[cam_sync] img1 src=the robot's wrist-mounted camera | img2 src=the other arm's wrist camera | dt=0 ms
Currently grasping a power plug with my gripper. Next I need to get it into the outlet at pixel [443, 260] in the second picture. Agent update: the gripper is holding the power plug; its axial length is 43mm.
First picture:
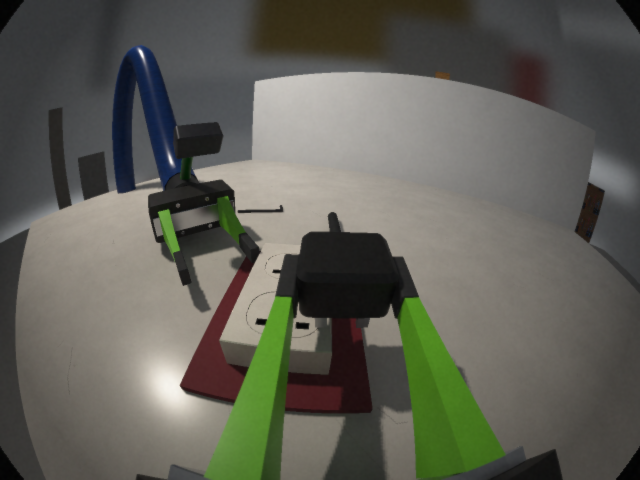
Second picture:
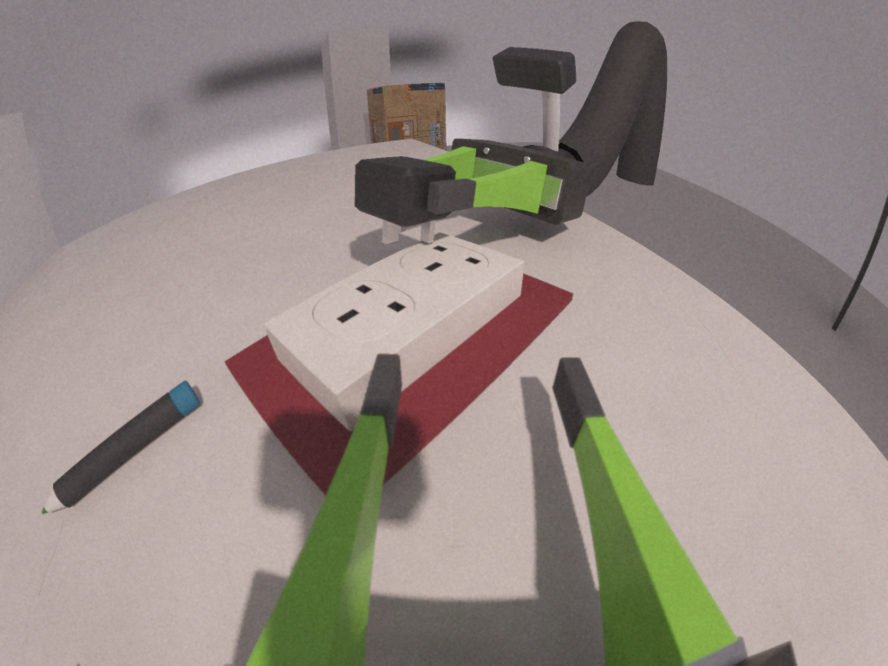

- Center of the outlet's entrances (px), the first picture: [284, 312]
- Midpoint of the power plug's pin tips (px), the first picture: [340, 312]
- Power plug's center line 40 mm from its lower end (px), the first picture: [346, 255]
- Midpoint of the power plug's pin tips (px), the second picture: [400, 239]
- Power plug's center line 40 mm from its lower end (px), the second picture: [405, 167]
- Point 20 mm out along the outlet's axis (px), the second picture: [442, 223]
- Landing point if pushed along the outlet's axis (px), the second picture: [400, 244]
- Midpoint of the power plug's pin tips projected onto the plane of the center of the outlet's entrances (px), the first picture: [339, 316]
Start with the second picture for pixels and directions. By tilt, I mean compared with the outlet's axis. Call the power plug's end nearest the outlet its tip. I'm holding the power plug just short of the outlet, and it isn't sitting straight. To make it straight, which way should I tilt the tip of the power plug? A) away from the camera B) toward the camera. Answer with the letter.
A
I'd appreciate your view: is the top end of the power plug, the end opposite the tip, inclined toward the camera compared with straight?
No
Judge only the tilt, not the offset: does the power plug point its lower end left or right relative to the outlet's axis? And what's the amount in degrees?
Left, 8 degrees
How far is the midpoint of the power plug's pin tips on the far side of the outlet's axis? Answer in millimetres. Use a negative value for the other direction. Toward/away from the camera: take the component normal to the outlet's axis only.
23.0
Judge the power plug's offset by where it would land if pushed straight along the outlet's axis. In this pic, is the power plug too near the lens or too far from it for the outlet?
Too far
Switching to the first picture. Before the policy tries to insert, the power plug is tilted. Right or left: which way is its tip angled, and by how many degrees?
Right, 3 degrees
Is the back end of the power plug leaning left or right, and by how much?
Left, 3°
